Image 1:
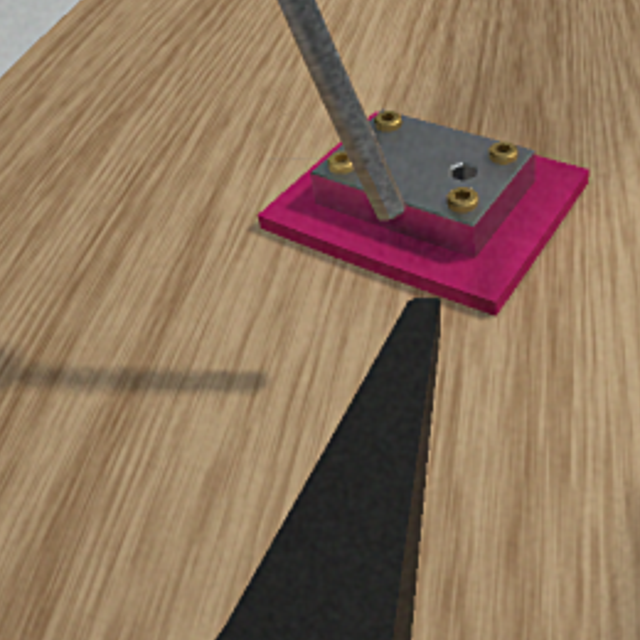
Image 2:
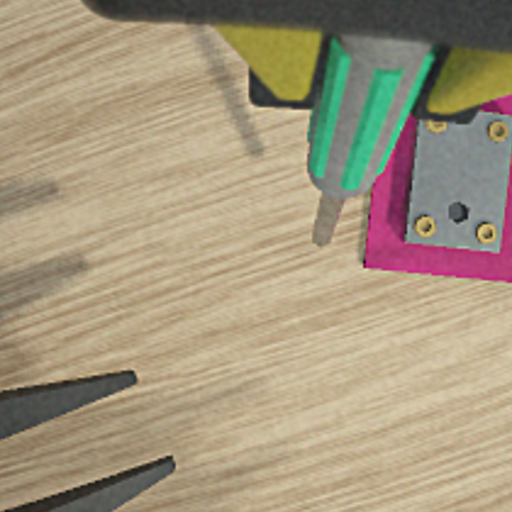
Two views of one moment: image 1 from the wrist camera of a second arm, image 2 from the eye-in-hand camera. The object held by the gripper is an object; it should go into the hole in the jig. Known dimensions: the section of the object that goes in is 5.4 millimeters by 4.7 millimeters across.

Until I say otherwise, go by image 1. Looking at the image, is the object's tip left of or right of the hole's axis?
Left
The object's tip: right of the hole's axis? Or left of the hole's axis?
Left
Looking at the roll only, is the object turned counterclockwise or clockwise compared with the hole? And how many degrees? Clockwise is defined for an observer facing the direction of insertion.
Unclear from this view: somewhere between 8° clockwise and 25° counterclockwise. I'd look again from closer, or from another side.
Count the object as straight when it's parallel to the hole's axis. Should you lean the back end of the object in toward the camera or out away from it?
toward
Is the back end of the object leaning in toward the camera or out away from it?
away
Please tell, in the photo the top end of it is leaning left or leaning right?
left
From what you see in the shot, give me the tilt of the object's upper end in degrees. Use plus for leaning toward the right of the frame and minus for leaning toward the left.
-17°
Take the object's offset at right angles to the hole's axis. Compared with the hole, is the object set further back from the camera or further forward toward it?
Further forward
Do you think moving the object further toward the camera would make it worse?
Yes
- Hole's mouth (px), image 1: (463, 171)
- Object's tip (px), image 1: (392, 212)
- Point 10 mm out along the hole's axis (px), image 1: (461, 133)
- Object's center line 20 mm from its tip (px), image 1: (344, 108)
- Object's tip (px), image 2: (321, 238)
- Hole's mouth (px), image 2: (458, 212)
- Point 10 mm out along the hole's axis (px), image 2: (467, 213)
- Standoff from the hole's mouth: 22.2 mm
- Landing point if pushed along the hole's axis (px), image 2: (316, 232)
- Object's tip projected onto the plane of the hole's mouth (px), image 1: (404, 306)
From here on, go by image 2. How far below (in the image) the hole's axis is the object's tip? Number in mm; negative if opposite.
+5.9
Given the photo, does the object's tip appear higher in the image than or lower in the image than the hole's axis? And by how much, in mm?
5.9 mm lower
